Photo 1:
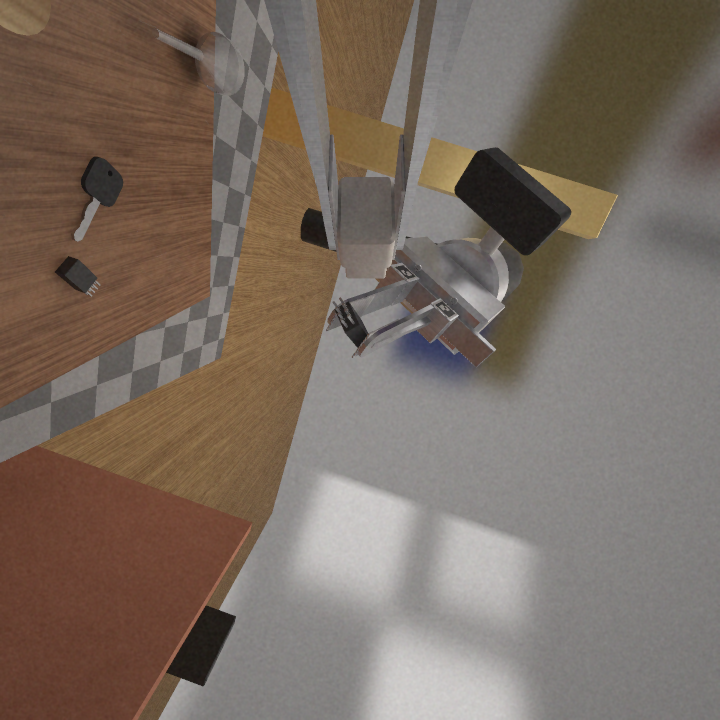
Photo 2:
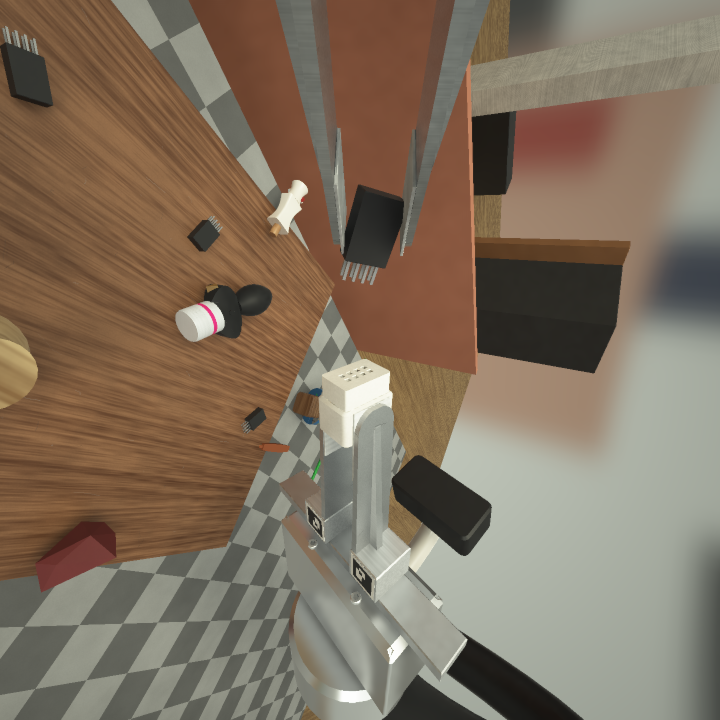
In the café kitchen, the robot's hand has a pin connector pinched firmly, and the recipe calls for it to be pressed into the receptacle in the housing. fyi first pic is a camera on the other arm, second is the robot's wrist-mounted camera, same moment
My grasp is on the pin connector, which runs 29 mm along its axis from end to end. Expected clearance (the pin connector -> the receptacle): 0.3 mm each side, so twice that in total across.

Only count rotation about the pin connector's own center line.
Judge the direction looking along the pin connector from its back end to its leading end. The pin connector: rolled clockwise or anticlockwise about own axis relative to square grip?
Anticlockwise
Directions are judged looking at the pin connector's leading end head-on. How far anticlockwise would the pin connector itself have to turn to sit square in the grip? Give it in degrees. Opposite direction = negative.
+18
